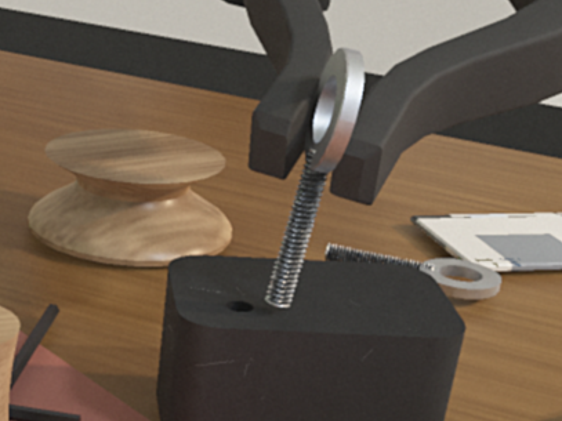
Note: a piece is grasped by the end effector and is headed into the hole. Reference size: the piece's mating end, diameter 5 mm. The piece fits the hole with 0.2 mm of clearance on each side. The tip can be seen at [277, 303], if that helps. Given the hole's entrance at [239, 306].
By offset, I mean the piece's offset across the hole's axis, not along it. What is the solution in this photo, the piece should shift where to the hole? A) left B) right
A
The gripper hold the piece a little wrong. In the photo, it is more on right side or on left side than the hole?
Right side
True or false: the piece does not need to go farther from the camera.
False
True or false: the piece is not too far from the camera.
True
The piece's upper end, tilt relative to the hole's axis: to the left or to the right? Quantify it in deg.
Right, 8 deg
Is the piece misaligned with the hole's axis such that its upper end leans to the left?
No
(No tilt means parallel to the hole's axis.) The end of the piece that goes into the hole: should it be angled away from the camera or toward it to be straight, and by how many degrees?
Away from the camera, 8°
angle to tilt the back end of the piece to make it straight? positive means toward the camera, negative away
+8°
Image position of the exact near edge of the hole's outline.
[238, 312]
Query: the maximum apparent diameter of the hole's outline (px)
29 px
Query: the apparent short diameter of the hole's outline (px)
11 px
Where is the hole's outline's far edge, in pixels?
[240, 300]
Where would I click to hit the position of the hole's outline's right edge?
[253, 308]
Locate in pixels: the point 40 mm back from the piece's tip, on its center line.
[339, 86]
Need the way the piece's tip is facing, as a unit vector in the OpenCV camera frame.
[-0.22, 0.89, 0.41]
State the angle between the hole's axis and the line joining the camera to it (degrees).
67 deg
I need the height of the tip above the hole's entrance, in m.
0.0019 m
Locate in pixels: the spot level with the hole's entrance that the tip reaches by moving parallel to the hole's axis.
[275, 313]
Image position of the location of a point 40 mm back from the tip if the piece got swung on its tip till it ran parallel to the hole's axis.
[309, 86]
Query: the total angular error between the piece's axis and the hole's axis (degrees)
11 deg
